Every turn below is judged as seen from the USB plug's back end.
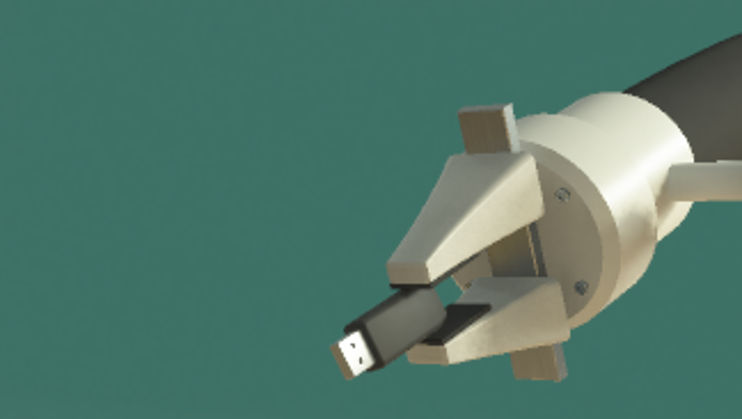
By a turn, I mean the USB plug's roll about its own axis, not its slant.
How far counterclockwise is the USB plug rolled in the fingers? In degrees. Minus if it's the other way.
-18
